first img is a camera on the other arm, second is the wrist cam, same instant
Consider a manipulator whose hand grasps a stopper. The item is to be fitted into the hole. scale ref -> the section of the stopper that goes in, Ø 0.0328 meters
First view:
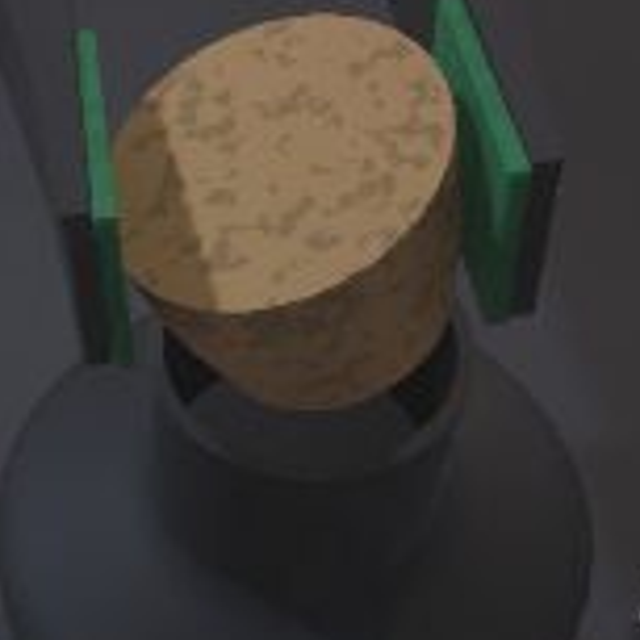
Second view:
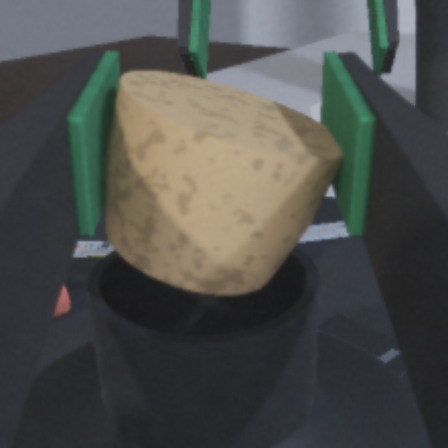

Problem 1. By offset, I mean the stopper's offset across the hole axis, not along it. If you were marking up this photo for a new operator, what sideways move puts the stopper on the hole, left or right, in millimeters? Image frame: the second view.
Right, 1.9 mm

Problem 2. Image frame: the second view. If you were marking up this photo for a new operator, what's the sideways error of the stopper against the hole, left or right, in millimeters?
Left, 1.9 mm

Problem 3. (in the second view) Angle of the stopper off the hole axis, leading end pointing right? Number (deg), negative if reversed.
-19

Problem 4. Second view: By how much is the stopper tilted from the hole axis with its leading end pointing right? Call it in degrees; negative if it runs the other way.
-19
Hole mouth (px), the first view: [310, 343]
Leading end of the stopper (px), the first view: [330, 304]
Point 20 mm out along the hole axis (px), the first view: [323, 213]
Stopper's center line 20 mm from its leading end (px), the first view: [279, 181]
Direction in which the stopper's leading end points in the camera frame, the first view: [0.32, 0.40, 0.86]
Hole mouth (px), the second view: [202, 277]
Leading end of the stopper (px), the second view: [189, 247]
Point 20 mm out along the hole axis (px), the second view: [197, 163]
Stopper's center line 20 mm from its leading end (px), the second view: [227, 132]
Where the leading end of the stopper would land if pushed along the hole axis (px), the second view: [191, 278]
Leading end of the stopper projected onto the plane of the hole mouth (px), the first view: [325, 339]
